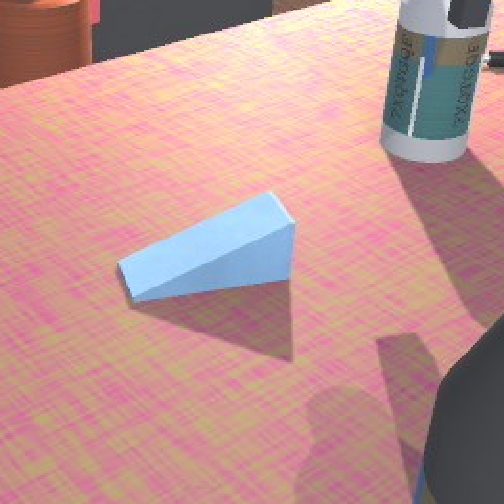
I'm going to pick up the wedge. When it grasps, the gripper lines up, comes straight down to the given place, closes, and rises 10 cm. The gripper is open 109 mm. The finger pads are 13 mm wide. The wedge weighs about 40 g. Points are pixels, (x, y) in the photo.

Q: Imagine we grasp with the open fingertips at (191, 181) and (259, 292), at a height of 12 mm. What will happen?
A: It's held firmly, and lifts cleanly.
